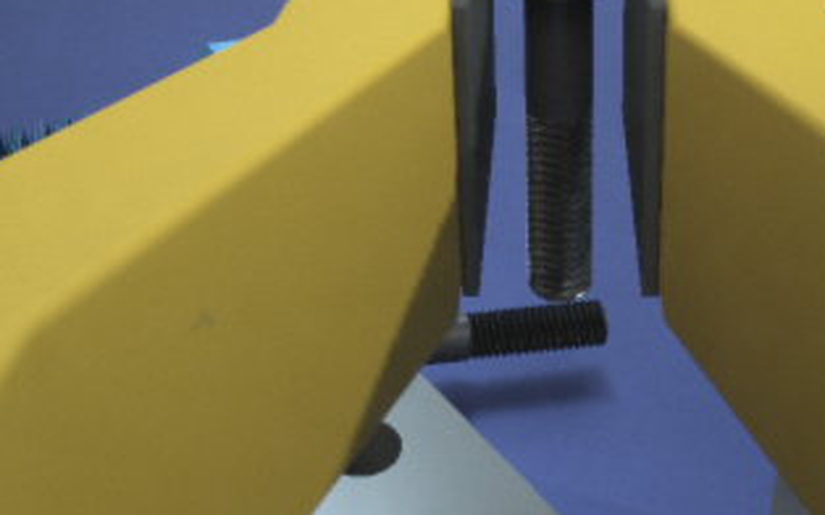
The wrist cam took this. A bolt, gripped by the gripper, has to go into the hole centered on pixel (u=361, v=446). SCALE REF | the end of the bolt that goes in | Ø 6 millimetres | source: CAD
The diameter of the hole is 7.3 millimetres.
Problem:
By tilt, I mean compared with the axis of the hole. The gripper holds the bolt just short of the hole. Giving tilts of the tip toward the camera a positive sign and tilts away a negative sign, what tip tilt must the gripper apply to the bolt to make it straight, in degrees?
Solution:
+3°
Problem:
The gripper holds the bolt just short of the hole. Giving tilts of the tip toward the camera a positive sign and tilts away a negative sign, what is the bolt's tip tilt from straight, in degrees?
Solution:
-3°
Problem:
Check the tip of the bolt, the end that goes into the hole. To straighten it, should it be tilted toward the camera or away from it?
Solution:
Toward the camera
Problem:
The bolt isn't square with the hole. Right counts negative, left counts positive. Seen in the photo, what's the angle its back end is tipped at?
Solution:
5°
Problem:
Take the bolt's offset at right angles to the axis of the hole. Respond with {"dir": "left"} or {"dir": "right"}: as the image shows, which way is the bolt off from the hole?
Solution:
{"dir": "right"}
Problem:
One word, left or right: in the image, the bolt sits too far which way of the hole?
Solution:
right
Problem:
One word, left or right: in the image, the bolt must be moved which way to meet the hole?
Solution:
left
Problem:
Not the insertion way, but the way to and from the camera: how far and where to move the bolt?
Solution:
4.3 mm closer to the camera
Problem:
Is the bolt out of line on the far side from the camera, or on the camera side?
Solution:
On the far side from the camera, 4.3 mm.
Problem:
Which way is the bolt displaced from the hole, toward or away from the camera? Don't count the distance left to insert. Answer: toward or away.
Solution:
away
